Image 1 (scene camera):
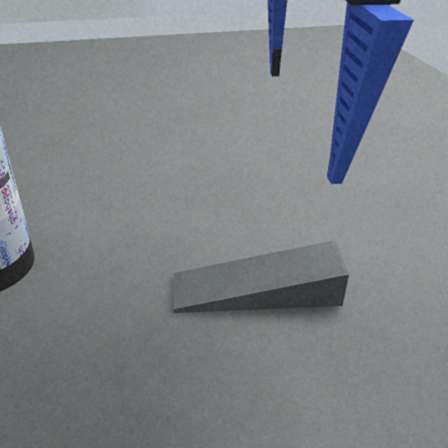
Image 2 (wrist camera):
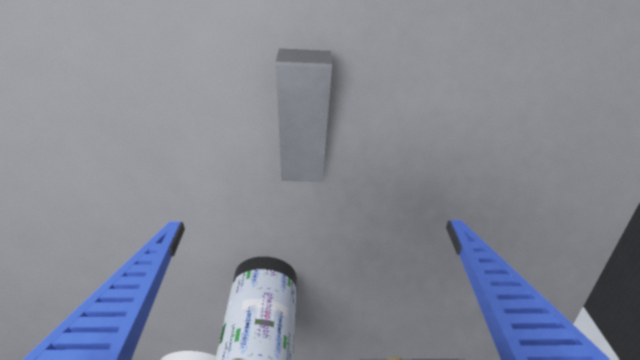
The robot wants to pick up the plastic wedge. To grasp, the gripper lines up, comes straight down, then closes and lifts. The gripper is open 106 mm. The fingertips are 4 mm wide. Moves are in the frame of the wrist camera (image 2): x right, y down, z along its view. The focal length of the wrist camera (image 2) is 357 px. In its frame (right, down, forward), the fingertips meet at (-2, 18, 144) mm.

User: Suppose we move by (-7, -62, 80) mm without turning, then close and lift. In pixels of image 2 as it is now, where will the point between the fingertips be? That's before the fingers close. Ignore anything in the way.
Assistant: (306, 109)

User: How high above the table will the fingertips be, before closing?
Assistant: 12 mm

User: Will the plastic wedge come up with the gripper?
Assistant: Yes.

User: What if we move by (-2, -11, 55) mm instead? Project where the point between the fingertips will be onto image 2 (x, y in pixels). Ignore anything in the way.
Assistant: (313, 192)
